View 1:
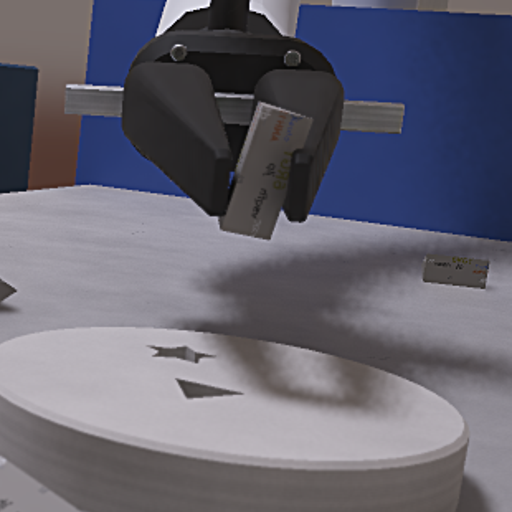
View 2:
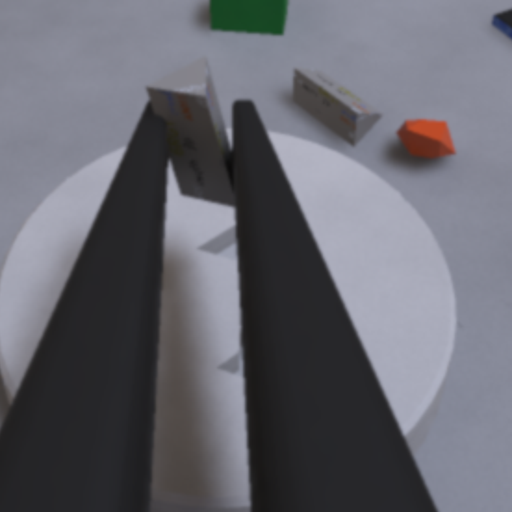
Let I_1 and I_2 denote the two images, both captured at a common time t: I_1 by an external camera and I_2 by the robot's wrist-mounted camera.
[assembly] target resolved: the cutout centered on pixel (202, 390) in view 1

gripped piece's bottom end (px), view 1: (236,230)
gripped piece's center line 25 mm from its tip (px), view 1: (275,117)
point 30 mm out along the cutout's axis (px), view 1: (220,247)
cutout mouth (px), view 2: (235,243)
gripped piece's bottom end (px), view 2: (217,188)
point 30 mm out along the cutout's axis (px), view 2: (234,146)
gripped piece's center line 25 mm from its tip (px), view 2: (187,86)
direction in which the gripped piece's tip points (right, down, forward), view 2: [0.23, 0.82, 0.52]
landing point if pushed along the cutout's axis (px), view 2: (220,295)
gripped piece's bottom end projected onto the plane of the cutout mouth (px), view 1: (217,375)
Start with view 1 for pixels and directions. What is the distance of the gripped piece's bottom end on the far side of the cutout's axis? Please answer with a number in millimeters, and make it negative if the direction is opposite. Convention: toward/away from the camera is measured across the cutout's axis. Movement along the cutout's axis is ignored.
14.7
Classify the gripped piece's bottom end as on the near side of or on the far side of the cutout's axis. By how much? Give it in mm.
far side, 14.7 mm
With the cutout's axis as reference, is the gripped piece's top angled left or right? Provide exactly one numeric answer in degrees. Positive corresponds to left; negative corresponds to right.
-12
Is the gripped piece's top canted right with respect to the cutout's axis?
yes
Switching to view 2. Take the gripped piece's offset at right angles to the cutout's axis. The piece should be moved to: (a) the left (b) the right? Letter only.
b
